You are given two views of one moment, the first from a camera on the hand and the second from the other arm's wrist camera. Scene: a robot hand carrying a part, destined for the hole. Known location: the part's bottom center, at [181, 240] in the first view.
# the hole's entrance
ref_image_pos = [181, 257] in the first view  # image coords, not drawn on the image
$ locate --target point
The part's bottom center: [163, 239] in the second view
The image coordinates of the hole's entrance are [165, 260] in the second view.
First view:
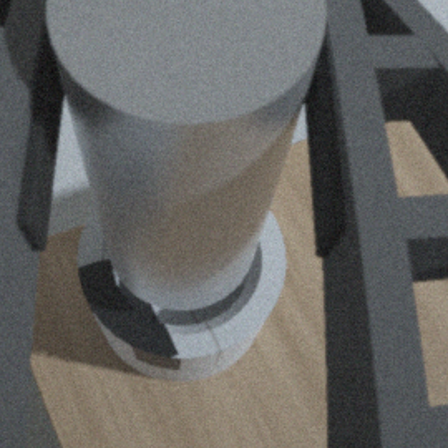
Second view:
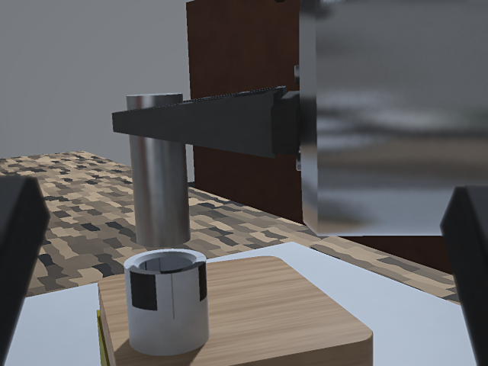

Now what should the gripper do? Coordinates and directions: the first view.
It's lined up and straight, so slide it straight in.
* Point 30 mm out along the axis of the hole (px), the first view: [184, 159]
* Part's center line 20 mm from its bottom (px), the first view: [182, 171]
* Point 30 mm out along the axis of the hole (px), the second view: [159, 167]
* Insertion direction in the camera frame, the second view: [0.03, 0.98, 0.18]
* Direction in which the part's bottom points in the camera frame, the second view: [0.04, 0.98, 0.18]
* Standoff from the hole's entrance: 0.0070 m
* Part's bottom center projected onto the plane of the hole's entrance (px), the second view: [165, 260]
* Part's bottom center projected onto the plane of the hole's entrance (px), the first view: [181, 257]
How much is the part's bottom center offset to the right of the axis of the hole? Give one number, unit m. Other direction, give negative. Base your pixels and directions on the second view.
-0.0001
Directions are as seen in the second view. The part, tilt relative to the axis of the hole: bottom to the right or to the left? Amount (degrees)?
0°
